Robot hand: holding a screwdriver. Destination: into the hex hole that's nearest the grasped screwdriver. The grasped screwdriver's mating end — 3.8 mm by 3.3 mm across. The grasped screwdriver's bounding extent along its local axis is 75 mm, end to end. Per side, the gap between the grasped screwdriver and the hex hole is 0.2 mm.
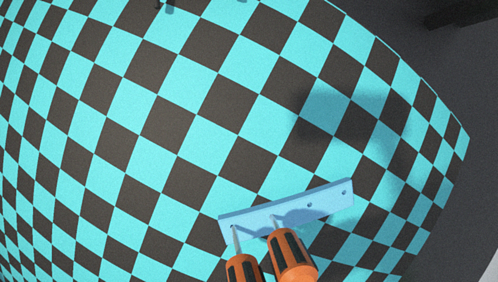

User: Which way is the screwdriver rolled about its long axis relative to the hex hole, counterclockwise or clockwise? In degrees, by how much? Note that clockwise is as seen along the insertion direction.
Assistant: Unclear from this view: probably between 26° clockwise and 25° counterclockwise. A closer look or another angle would help.
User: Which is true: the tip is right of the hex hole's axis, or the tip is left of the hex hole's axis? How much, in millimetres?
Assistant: 0 mm
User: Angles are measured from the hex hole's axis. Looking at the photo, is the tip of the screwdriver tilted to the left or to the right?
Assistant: To the left.
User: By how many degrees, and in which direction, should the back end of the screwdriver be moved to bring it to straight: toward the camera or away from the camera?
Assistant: 7°, toward the camera
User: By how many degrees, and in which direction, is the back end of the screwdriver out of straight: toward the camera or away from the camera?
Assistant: 7°, away from the camera
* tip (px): [233, 227]
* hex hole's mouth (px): [232, 226]
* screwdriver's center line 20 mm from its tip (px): [237, 245]
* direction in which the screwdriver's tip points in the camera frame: [-0.18, -0.23, 0.96]
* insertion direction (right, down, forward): [-0.09, -0.12, 0.99]
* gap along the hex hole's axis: 2 mm
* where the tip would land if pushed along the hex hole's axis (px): [233, 225]
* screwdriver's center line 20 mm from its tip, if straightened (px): [234, 243]
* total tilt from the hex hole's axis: 9°
